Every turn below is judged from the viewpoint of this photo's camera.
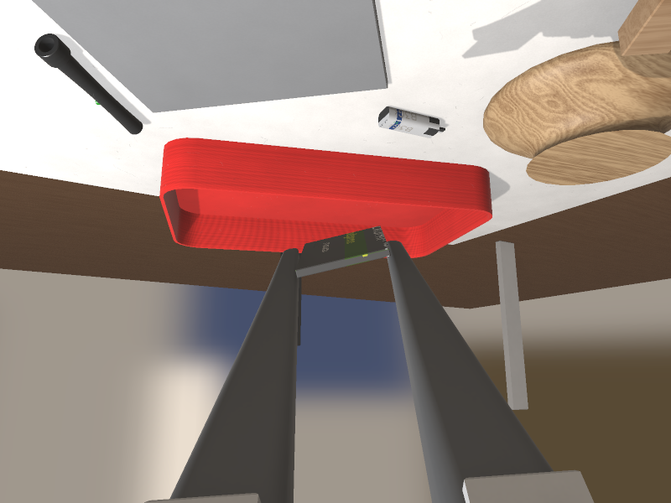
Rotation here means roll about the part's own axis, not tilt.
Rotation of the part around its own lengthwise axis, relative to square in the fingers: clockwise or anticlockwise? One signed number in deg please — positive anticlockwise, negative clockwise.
9
